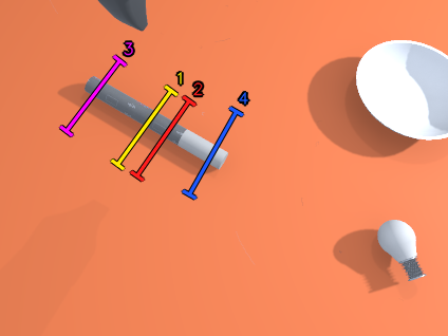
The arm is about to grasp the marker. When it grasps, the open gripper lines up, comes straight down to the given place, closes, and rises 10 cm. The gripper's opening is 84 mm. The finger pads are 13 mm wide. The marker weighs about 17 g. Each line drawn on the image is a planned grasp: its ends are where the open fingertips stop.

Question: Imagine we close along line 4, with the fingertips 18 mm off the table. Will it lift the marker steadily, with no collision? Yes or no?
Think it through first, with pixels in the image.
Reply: Open fingertips: (189, 194) and (236, 111)
Way in: clear.
Between the pads: nothing. They close 2 mm short of it.
Answer: No
